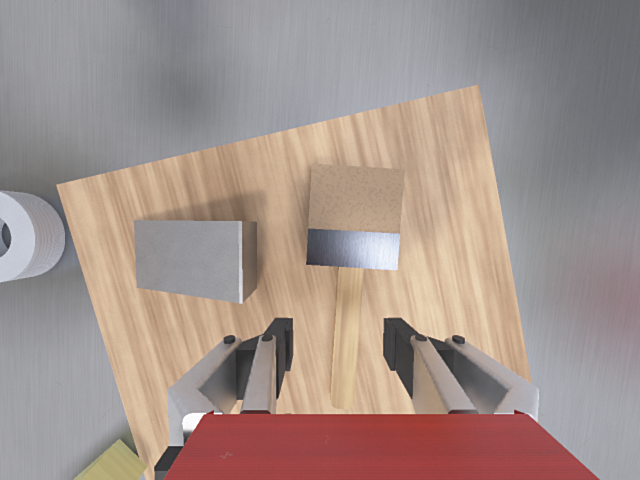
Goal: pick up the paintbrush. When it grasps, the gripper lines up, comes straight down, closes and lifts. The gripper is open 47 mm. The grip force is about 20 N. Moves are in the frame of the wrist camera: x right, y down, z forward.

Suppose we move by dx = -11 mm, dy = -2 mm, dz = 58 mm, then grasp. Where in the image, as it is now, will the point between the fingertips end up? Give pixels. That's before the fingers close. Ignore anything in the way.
[317, 302]

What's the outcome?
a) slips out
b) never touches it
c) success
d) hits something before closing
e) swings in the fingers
d
